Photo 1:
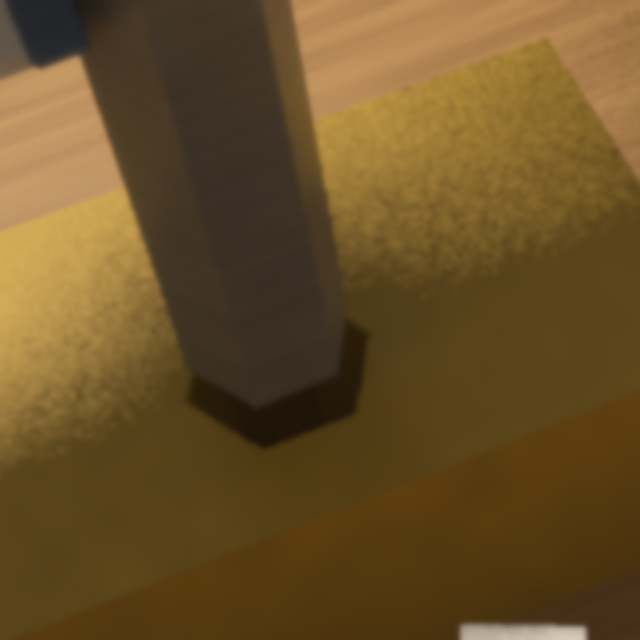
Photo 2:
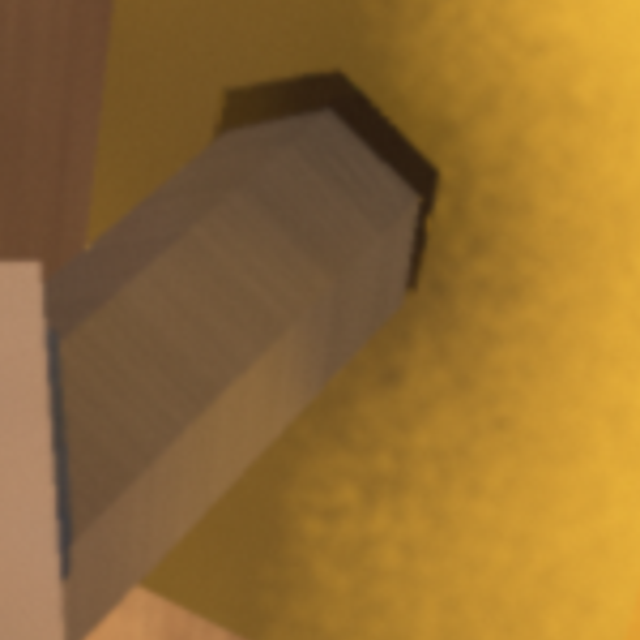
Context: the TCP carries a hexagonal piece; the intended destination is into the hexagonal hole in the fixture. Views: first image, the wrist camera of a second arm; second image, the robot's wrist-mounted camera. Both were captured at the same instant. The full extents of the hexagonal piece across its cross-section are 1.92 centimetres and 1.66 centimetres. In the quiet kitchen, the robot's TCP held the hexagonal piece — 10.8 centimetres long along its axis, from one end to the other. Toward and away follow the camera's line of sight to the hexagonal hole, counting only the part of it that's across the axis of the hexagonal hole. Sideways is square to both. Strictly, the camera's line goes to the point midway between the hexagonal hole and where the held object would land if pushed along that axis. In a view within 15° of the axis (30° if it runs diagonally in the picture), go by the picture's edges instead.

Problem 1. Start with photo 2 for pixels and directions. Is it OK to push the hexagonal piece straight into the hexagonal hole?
Not yet. Roll the hexagonal piece 2.2° clockwise, as seen from its back end. Move the hexagonal piece 1.3 mm up in the image and 0.8 mm farther from the camera. Then guide it straight in.
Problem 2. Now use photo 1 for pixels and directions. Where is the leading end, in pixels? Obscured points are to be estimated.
(268, 336)
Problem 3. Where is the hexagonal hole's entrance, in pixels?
(278, 366)
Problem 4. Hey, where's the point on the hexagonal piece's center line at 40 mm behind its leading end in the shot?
(190, 41)
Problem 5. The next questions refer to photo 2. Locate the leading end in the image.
(314, 216)
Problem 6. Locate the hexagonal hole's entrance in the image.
(317, 191)
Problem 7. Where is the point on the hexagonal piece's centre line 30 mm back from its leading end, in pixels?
(117, 400)
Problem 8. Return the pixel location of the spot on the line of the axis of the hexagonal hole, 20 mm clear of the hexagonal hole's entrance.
(194, 304)
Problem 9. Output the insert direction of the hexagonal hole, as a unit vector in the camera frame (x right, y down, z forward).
[0.57, -0.43, 0.70]
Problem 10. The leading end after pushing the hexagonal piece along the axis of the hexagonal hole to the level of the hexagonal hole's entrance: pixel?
(334, 197)
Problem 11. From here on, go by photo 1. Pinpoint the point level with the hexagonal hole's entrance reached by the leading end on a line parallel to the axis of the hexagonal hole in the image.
(273, 356)
